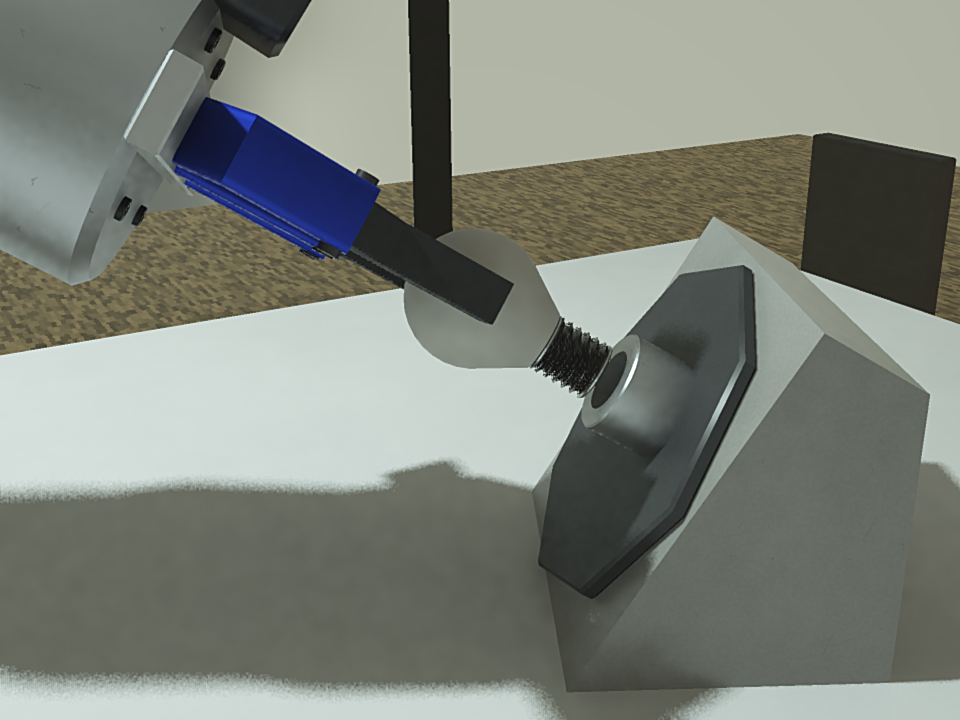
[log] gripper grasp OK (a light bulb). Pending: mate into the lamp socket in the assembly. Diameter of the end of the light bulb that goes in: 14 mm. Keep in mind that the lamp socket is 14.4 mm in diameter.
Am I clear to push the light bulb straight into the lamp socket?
Not yet. Tilt the light bulb's tail end 3 degrees toward the bottom of the picture and 6 degrees to the near side, pivoting on its leading end. Then guide it straight in.

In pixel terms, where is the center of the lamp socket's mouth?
(608, 379)

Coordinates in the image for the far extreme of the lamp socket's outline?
(600, 375)

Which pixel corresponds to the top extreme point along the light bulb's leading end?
(612, 347)

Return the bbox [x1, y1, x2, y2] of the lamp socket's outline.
[591, 351, 626, 408]

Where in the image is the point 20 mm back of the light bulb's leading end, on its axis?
(519, 326)

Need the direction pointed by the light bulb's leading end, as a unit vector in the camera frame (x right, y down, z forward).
[0.85, 0.51, 0.10]

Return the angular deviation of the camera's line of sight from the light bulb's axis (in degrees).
79 degrees

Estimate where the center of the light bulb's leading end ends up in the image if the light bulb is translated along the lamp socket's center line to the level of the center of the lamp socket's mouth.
(608, 379)
